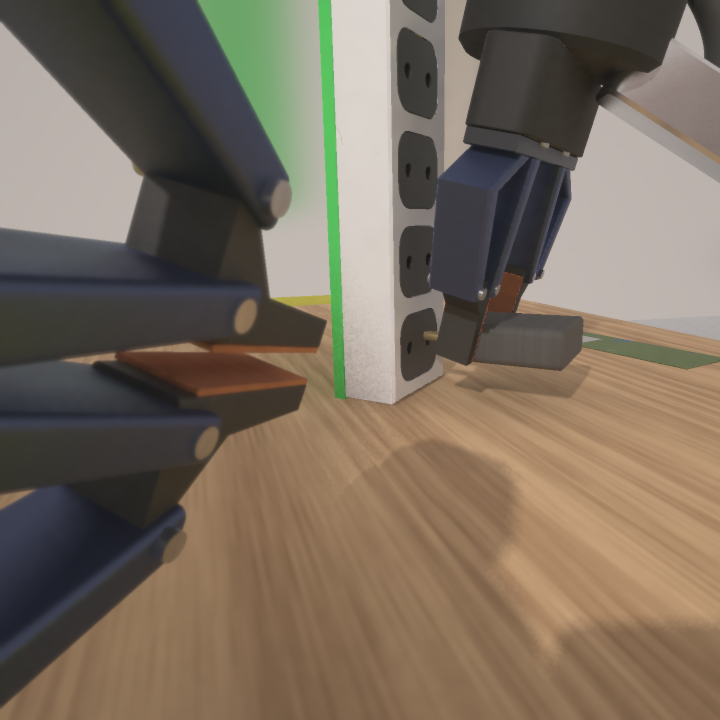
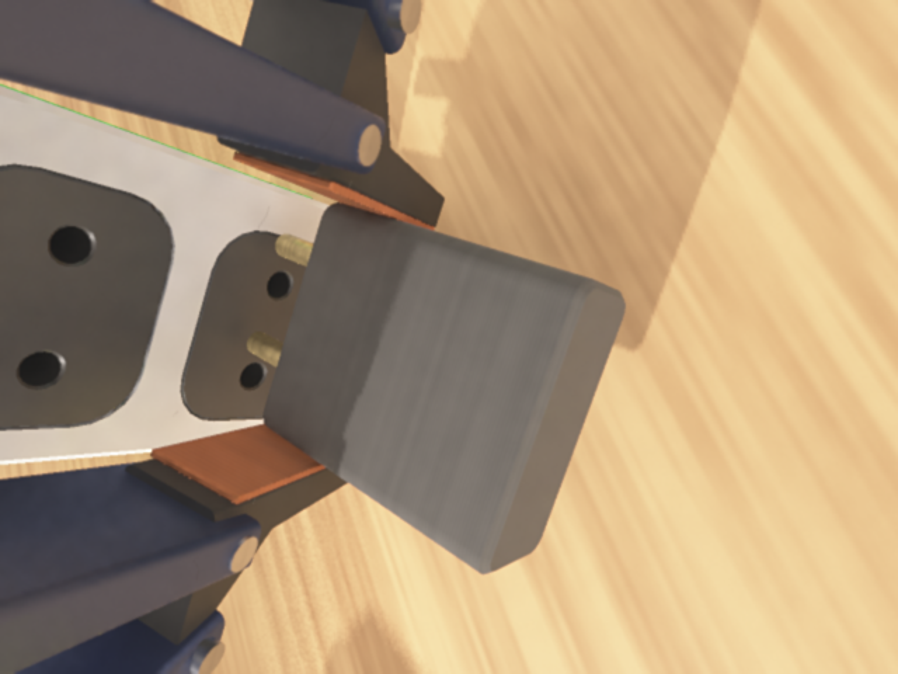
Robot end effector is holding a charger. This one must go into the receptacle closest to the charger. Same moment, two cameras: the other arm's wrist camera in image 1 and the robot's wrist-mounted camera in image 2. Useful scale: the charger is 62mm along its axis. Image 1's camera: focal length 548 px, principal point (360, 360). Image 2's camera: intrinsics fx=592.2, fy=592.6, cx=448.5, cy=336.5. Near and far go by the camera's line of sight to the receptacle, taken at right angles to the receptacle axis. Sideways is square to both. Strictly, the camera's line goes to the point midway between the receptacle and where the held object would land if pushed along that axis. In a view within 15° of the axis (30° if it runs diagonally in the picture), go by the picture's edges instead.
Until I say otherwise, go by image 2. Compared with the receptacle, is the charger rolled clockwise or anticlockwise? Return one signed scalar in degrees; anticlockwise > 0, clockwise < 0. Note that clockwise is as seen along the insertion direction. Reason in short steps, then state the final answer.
Across its tip, its midline runs from (252, 351) to (287, 233)
Matched to the receptacle, that would run from (252, 351) to (287, 233)
So it's rolled about 0°
Answer: 0

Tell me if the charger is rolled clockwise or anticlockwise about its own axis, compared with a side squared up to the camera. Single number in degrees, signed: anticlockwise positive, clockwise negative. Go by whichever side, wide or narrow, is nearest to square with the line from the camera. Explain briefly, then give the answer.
Across its tip, its midline runs from (252, 351) to (287, 233)
Square to the camera, that would run from (241, 349) to (297, 238)
So it's rolled about 13° anticlockwise
Answer: +13

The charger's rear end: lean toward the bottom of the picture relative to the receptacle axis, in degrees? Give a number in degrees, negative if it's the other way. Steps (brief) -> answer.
Tip at (269, 293)
50 mm back along its center line: (483, 395)
If it were straight, that would be at (484, 396)
The difference has a component of 0.8 px toward the top of the picture
At about 7.14 px/mm, that's 0.8 / 7.14 = 0.1 mm
Its rear end leans asin(0.1 / 50) = 0° that way
Answer: 0

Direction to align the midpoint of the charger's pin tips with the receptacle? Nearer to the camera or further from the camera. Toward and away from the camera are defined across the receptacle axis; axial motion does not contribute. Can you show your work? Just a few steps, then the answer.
Image 2: tip at (269, 293), receptacle at (266, 331)
Image 1: tip at (433, 331), receptacle at (419, 343)
Let g be the gap along the axis, d the offset away from image 2's camera, and s the offset downward in image 2
s ≈ -6.7 mm
In image 2 it looks -3.0 mm out along the axis: 0.66 g + 0.75 d + 0.03 s = -3.0
In image 1 it looks 5.7 mm out along the axis: 0.9 g - 0.02 d - 0.43 s = 5.7
Solving: g = 3.0 mm, d = -6.4 mm
Answer: Further

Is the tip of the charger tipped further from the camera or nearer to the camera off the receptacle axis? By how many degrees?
0°

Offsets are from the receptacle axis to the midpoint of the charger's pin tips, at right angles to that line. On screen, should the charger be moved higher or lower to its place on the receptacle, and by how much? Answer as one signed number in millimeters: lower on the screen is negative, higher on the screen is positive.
-6.7 mm

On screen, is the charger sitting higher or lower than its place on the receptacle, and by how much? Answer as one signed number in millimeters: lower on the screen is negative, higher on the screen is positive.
+6.7 mm
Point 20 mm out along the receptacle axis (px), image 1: (460, 347)
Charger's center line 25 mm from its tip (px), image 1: (485, 335)
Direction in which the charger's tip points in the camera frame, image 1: [-0.85, -0.10, 0.52]
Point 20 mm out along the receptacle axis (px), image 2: (333, 367)
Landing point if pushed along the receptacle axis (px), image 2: (259, 288)
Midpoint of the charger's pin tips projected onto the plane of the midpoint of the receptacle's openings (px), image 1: (427, 331)
